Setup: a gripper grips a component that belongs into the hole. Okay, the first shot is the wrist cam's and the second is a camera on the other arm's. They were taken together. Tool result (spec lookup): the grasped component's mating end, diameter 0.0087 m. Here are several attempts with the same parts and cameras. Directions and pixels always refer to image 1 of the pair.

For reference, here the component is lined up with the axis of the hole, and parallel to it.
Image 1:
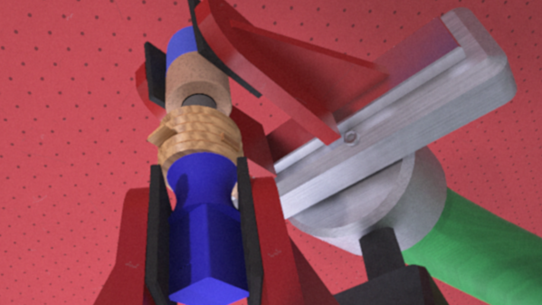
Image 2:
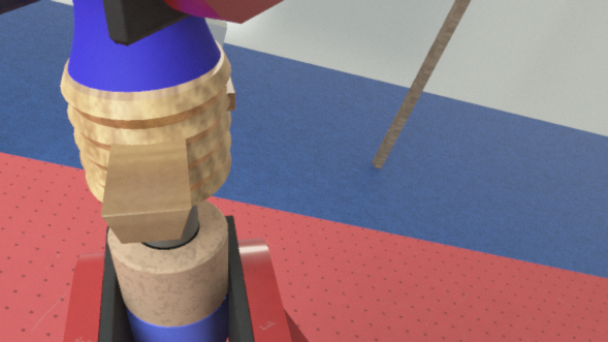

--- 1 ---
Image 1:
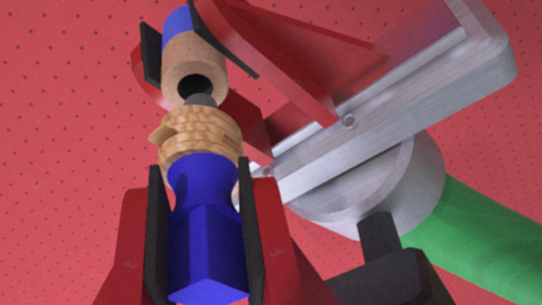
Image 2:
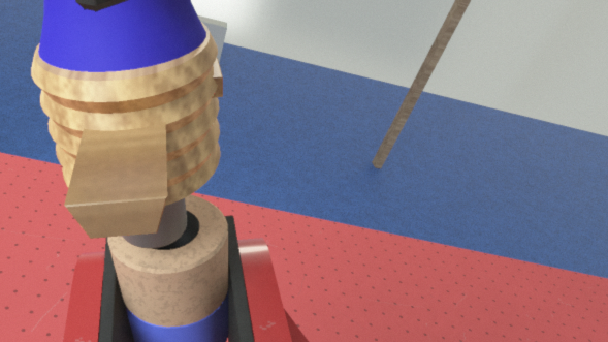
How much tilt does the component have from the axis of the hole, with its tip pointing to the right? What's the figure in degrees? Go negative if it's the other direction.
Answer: 1

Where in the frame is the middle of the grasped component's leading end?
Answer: [200, 106]

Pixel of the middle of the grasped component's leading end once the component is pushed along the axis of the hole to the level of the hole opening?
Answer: [199, 98]

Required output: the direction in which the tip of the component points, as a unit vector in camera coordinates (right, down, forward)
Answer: [-0.04, -0.82, 0.57]

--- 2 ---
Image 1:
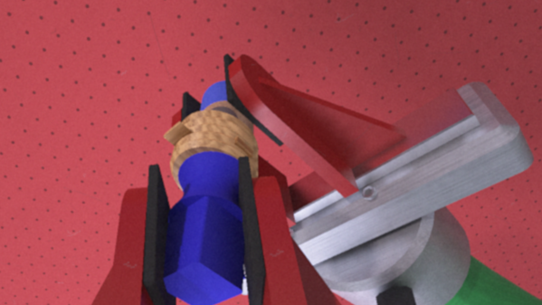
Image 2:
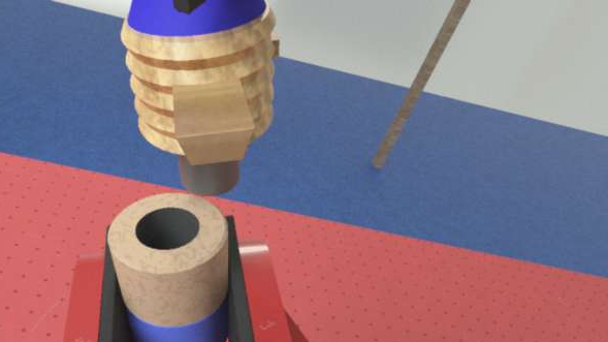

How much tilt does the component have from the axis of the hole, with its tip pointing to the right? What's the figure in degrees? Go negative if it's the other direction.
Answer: 2

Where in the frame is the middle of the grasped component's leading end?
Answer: [221, 120]

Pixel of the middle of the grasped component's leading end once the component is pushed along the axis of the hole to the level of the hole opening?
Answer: [222, 116]

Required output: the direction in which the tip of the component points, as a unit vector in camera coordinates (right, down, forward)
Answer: [0.10, -0.72, 0.68]

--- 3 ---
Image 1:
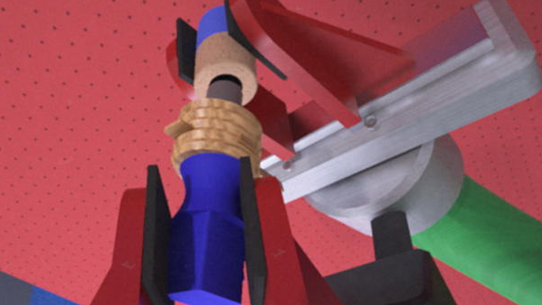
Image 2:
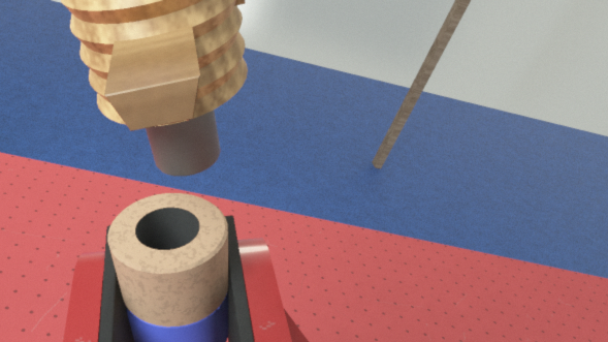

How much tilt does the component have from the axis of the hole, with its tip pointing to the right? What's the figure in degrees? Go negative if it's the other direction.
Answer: 5

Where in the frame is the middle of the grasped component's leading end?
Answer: [224, 93]

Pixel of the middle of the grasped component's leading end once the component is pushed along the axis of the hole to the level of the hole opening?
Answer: [224, 70]

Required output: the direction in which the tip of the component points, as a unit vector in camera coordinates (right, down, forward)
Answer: [0.11, -0.89, 0.44]

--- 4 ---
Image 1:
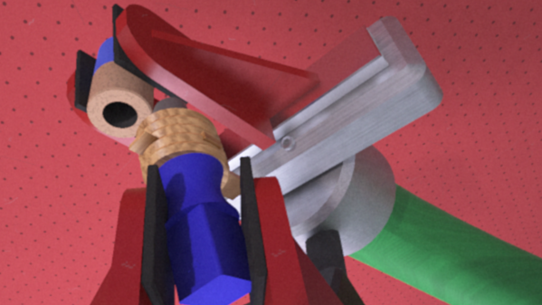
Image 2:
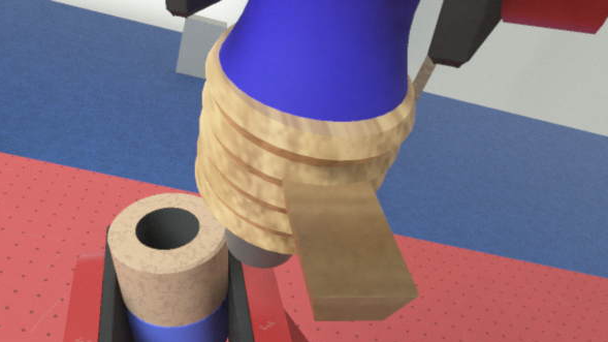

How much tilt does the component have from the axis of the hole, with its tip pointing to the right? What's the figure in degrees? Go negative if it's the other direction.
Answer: -11

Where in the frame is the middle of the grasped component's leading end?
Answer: [170, 110]

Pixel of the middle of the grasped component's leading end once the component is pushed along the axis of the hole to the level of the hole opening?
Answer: [170, 104]

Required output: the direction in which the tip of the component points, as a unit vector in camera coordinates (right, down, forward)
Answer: [-0.24, -0.79, 0.57]
